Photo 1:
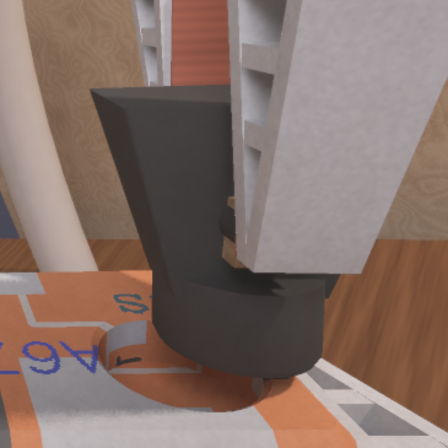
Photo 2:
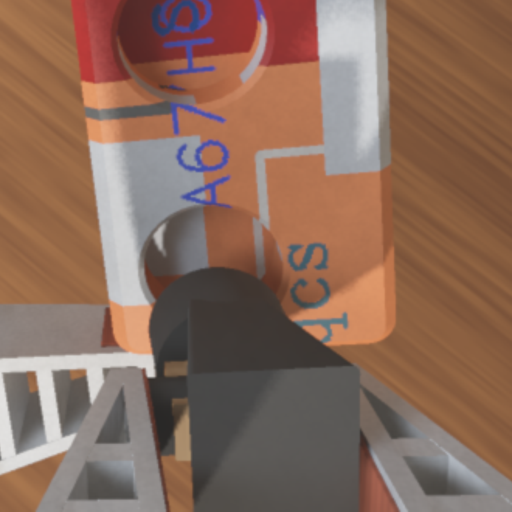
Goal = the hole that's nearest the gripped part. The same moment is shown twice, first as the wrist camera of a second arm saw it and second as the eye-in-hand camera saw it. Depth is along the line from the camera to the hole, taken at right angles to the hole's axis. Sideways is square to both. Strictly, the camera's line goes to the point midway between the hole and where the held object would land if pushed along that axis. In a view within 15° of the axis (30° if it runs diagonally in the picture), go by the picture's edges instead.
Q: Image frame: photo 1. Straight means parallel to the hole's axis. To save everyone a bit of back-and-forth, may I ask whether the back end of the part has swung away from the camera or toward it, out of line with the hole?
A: Away

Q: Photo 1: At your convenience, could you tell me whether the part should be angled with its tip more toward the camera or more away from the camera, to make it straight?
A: Away

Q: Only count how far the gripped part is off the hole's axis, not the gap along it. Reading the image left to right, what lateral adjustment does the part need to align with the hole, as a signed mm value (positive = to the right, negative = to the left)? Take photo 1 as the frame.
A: -7 mm

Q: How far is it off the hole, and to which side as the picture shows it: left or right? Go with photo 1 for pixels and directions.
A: 7 mm to the right

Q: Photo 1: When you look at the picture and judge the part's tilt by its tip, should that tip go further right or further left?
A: The tip should go further left.

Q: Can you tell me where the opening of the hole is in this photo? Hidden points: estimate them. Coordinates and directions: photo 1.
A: (176, 355)

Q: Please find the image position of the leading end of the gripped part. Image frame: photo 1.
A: (231, 337)

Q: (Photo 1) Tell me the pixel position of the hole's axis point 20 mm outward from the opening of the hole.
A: (183, 233)

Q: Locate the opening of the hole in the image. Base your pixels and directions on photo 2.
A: (213, 271)

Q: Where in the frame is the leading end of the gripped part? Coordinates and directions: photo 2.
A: (215, 324)

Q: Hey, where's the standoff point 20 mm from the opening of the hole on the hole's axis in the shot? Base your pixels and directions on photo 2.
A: (230, 346)

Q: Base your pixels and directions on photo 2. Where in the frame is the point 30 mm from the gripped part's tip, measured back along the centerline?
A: (261, 462)

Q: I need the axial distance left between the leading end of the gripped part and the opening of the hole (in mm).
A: 3 mm

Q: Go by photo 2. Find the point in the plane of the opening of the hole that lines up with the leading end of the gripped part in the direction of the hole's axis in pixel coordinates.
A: (212, 312)

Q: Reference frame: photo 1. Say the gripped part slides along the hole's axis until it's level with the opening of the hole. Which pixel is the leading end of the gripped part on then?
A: (230, 358)

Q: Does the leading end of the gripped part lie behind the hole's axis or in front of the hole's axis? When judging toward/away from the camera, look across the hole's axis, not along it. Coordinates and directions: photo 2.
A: behind

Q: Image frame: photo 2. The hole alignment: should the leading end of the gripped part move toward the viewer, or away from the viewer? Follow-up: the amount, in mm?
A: toward, 7 mm
